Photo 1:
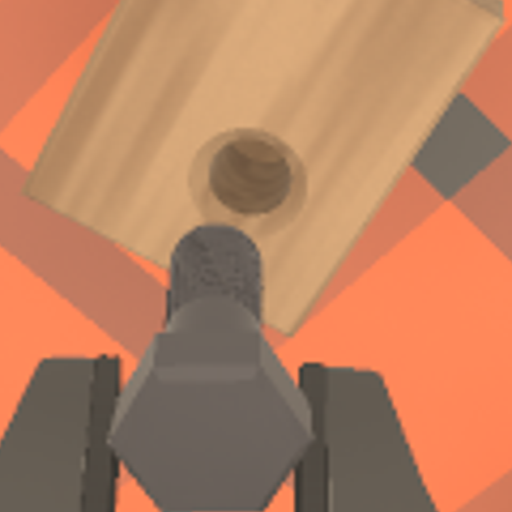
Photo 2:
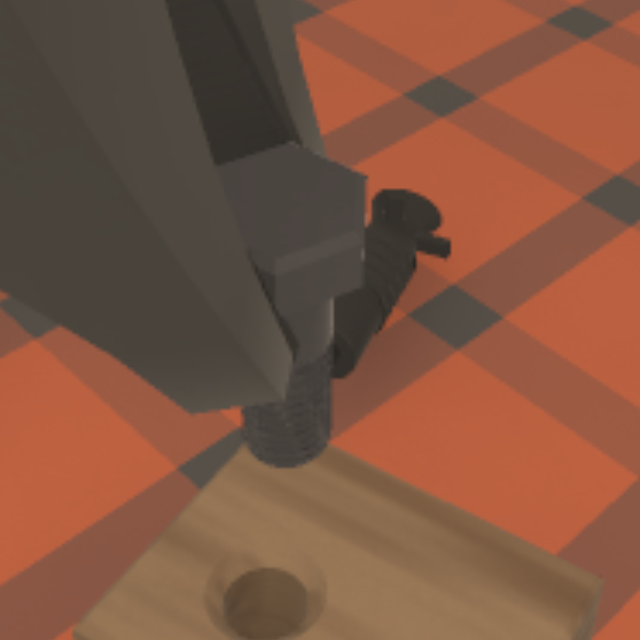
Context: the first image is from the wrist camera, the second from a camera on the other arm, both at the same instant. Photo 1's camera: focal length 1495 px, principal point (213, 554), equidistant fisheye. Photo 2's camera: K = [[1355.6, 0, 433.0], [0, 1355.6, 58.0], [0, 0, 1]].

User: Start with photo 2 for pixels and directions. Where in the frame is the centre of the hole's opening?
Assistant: (265, 592)

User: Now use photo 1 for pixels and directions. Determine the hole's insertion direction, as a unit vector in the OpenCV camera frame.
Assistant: [0.14, -0.60, 0.79]

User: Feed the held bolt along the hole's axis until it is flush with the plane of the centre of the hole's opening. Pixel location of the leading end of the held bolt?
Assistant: (247, 166)

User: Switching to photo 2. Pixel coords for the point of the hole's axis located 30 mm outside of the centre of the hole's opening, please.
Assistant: (266, 365)

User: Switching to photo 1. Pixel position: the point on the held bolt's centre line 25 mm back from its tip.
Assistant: (210, 417)

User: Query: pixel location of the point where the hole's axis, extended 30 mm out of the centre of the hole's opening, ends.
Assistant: (202, 325)

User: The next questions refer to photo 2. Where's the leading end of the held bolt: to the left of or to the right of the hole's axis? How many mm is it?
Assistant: Right, 1.9 mm

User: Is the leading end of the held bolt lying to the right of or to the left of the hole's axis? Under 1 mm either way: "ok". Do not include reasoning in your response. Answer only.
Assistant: Right

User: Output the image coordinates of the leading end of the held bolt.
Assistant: (287, 432)

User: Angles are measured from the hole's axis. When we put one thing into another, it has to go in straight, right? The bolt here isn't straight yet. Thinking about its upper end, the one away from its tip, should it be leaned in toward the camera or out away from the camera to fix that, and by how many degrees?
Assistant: Out away from the camera, 7 degrees.

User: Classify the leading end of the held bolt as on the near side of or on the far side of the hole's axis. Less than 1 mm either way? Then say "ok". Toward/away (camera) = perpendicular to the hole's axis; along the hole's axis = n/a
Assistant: ok

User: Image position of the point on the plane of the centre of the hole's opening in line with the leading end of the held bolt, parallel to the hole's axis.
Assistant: (285, 593)

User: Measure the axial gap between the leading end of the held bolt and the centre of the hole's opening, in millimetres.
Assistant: 22.1 mm

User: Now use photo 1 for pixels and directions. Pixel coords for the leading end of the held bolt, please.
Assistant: (216, 262)

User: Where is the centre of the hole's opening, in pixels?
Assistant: (247, 184)

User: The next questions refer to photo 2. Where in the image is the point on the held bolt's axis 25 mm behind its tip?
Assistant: (284, 235)
